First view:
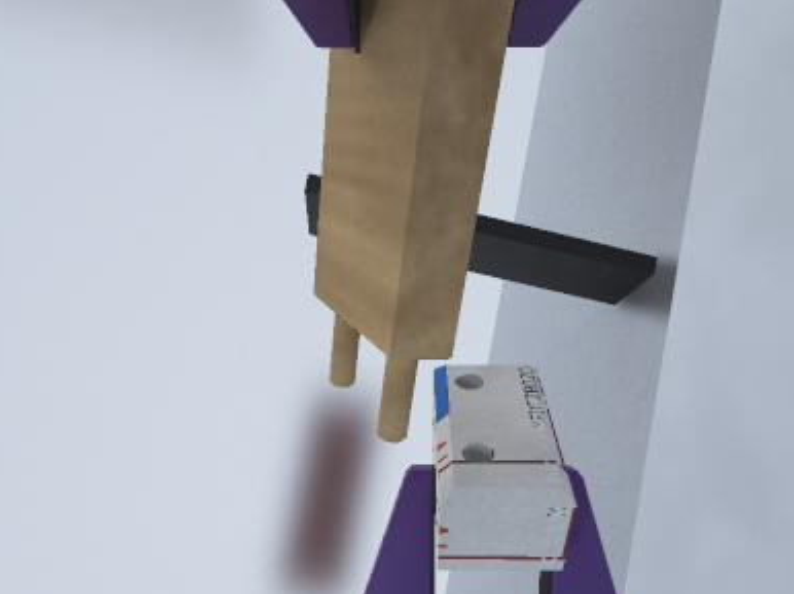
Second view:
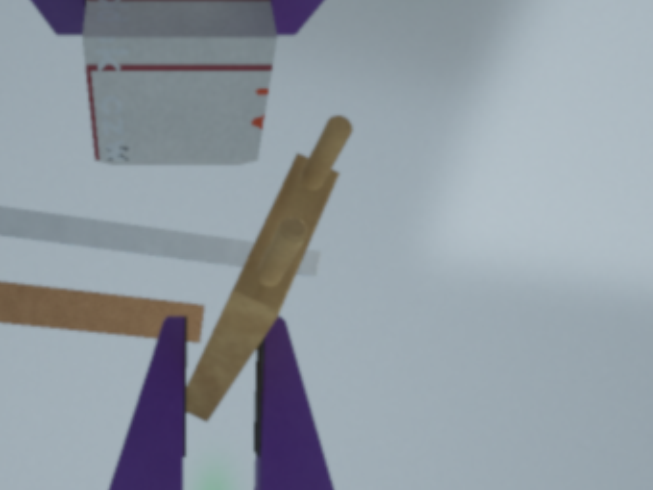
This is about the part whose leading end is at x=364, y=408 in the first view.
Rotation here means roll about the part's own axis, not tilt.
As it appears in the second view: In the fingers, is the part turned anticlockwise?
No
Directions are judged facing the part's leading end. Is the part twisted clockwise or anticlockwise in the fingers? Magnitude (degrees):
Clockwise, 24 degrees
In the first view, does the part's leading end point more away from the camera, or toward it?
Away
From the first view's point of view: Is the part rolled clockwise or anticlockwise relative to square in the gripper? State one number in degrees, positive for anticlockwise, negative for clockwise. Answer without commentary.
24
